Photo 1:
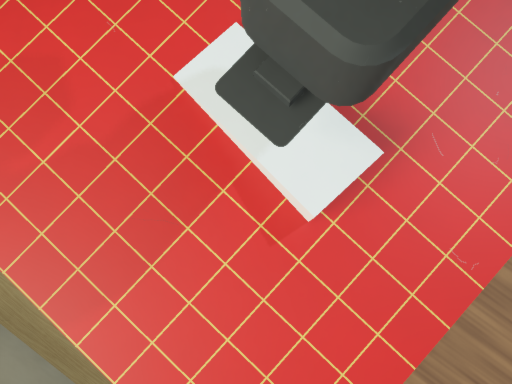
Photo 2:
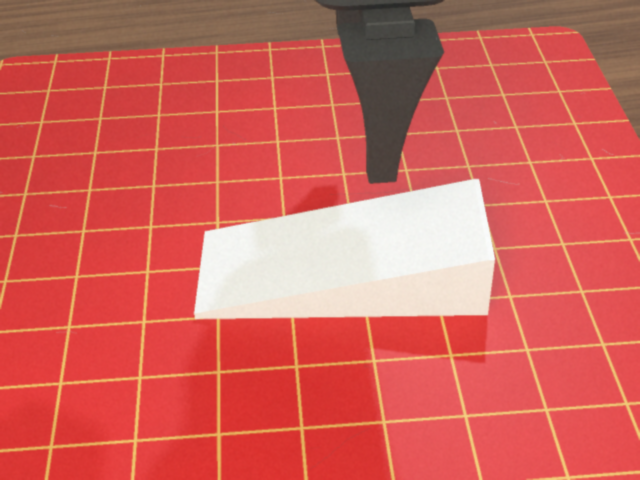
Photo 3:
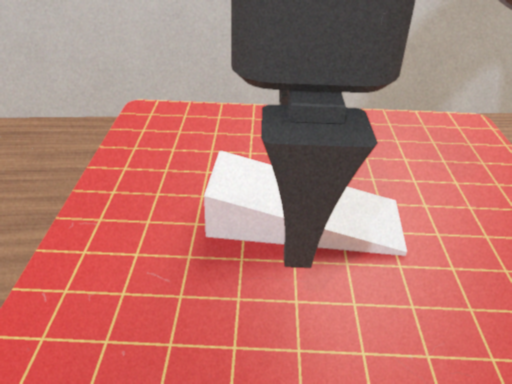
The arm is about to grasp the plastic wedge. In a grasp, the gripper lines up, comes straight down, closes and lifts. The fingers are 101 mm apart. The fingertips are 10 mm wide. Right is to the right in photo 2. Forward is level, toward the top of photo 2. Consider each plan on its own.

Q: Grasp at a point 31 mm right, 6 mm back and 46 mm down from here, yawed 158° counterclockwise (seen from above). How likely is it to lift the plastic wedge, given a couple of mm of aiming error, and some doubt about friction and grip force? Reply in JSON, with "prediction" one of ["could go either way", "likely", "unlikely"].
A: {"prediction": "unlikely"}

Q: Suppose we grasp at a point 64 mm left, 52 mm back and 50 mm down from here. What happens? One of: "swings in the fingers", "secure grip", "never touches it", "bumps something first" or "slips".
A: never touches it

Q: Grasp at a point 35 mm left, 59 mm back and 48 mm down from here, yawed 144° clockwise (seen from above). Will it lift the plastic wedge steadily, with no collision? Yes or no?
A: No

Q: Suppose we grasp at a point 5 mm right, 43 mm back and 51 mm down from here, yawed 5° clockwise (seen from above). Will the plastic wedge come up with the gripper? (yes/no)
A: yes

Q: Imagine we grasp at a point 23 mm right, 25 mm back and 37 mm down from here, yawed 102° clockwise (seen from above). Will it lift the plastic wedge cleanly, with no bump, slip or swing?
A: No.

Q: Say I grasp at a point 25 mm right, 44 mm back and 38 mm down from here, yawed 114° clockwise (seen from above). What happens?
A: It slips out of the fingers as they lift.

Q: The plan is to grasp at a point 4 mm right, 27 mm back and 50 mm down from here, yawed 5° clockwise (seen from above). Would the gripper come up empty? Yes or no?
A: No

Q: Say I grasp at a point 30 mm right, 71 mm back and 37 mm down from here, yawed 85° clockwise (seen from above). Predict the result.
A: It slips out as the fingers close.

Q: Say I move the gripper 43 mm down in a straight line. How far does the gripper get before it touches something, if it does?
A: About 37 mm
